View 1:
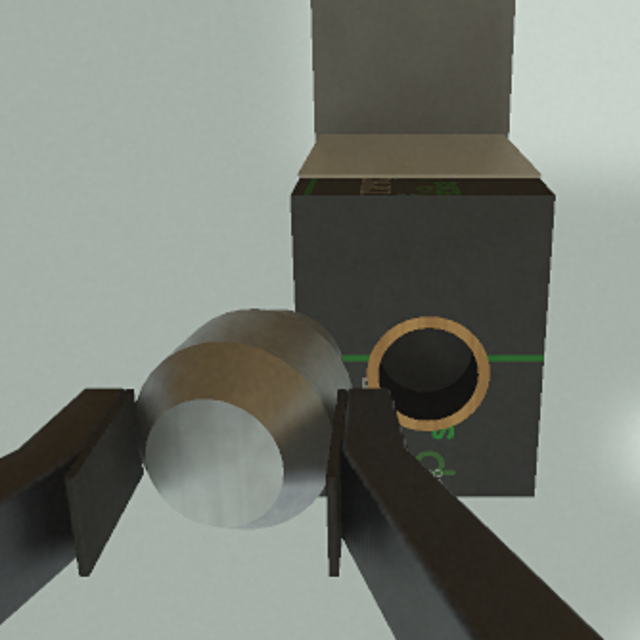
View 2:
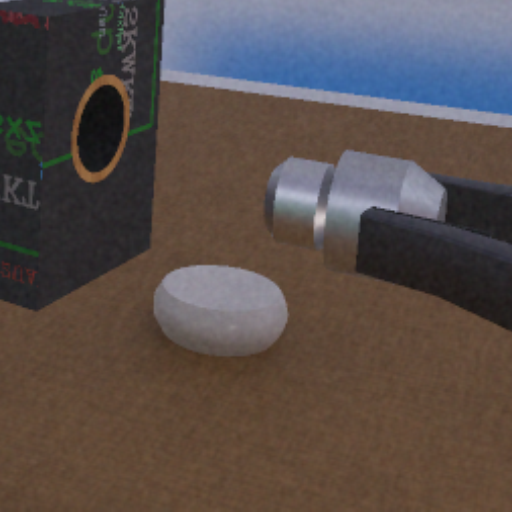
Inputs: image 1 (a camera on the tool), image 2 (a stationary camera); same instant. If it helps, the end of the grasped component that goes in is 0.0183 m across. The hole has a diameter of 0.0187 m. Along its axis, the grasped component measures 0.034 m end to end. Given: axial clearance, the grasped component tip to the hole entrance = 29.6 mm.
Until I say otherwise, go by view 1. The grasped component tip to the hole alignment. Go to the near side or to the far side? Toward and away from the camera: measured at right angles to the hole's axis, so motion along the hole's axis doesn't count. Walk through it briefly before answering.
View 1: tip at [288, 362], hole at [428, 375]
View 2: tip at [272, 197], hole at [101, 128]
Let g be the gap along the axis, d the offset away from view 1's camera, and s the offset to the right in view 1
s ≈ -23.3 mm
In view 1 it looks -4.1 mm out along the axis: 0.38 g + 0.91 d + 0.17 s = -4.1
In view 2 it looks 38.4 mm out along the axis: 0.86 g - 0.11 d - 0.49 s = 38.4
Solving: g = 29.8 mm, d = -12.6 mm
=> Far side
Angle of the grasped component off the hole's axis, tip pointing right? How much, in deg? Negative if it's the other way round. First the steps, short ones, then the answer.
Tip at [288, 362]
30 mm back along its center line: [225, 449]
If it were straight, that would be at [261, 453]
The difference has a component of 36.9 px left
At about 8.46 px/mm, that's 36.9 / 8.46 = 4.4 mm
Its rear end leans asin(4.4 / 30) = 8° that way, so its tip points right
=> +8
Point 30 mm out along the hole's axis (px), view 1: [436, 447]
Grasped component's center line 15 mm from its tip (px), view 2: [343, 210]
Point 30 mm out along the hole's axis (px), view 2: [232, 156]
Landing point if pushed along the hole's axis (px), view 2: [150, 169]
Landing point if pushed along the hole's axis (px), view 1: [305, 303]
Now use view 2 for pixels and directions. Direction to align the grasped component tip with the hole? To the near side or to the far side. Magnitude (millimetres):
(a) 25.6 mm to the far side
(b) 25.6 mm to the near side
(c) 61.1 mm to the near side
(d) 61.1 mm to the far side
b
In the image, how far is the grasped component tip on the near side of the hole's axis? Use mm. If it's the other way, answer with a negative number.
-25.6
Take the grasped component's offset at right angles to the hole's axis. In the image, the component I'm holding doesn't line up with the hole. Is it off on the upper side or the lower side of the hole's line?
lower
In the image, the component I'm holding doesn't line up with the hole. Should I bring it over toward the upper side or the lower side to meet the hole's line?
upper
